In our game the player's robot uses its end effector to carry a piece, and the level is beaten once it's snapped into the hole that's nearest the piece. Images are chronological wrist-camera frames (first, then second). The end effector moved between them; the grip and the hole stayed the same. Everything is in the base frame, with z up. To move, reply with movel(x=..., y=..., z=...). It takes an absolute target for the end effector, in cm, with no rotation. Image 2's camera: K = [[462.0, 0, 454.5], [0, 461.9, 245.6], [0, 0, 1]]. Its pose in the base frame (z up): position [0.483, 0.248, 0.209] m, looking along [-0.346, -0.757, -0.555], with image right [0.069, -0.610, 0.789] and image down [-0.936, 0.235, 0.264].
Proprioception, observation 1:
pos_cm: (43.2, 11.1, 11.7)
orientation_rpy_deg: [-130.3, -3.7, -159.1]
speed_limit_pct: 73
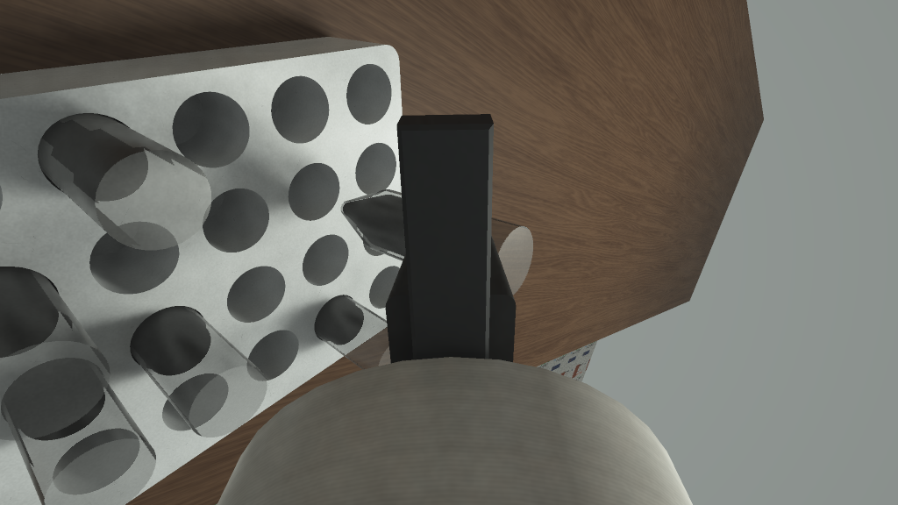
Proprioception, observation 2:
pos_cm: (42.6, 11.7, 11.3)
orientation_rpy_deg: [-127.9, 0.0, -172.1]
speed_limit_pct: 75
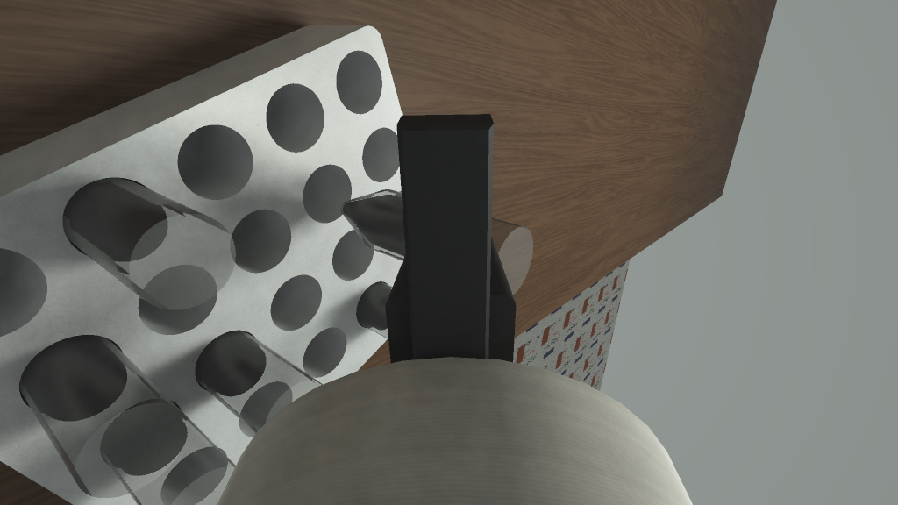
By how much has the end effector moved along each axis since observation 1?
(-0.6, 0.6, -0.4)
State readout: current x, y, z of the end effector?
(42.6, 11.7, 11.3)
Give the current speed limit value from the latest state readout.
75%
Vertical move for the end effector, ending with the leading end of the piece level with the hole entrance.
movel(x=42.6, y=11.7, z=10.1)
